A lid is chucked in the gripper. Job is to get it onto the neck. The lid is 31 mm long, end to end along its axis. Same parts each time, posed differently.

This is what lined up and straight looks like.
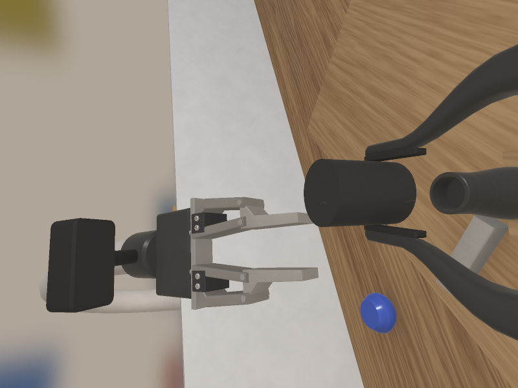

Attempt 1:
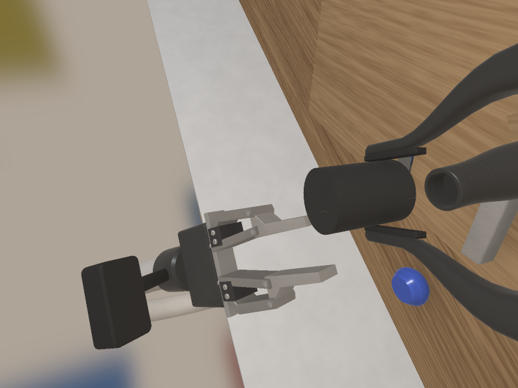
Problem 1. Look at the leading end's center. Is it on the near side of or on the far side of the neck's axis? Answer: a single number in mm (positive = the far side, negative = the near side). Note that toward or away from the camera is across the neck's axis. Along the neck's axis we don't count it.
-1

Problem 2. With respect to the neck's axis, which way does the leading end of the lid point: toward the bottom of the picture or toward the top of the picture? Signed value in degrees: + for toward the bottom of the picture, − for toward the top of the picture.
4

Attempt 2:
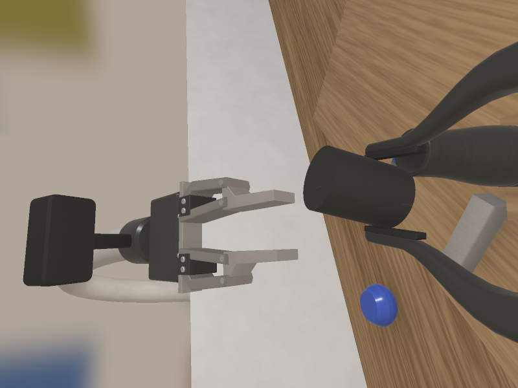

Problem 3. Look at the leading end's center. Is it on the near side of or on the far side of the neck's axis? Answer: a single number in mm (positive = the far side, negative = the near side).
3

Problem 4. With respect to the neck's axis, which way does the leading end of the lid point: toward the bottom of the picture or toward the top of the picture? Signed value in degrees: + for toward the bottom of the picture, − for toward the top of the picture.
13

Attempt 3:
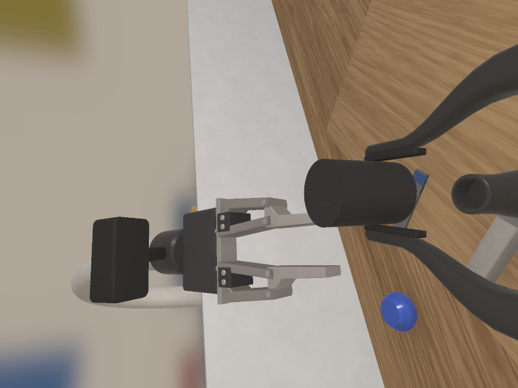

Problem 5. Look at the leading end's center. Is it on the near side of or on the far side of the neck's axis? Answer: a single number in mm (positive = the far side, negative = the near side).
-3

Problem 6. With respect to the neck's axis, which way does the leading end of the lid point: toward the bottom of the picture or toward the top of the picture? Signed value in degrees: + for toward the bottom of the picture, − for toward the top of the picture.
0

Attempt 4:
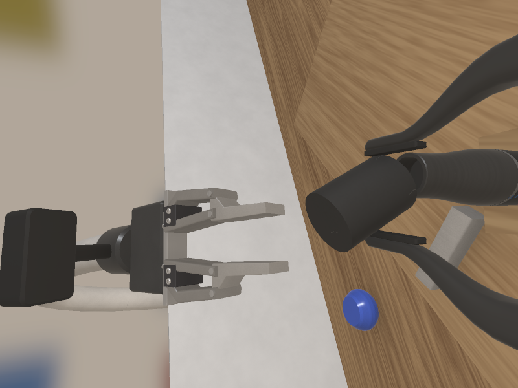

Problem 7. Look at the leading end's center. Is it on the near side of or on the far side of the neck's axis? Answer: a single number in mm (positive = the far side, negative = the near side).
1

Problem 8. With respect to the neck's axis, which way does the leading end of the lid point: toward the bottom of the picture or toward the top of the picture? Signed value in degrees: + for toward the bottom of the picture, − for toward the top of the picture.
-27

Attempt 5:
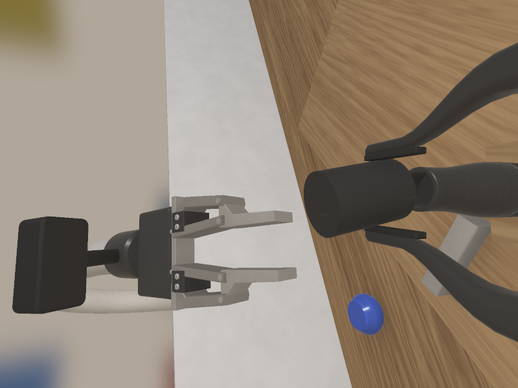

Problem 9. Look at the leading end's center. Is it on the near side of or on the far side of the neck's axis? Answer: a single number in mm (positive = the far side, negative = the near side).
0

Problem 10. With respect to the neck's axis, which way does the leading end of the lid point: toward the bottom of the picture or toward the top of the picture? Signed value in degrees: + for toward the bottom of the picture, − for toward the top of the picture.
-10

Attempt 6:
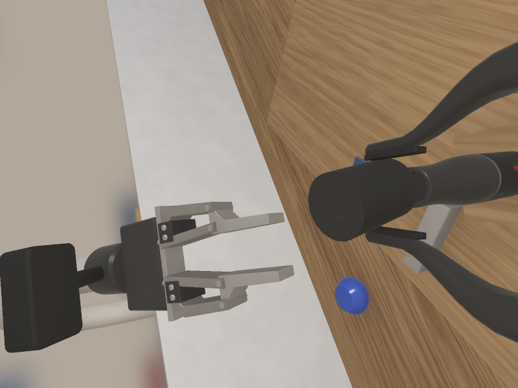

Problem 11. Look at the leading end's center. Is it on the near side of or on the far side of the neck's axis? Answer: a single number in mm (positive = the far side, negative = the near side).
-4

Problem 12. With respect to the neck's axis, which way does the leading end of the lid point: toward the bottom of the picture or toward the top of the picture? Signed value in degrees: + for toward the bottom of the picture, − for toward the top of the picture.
-7
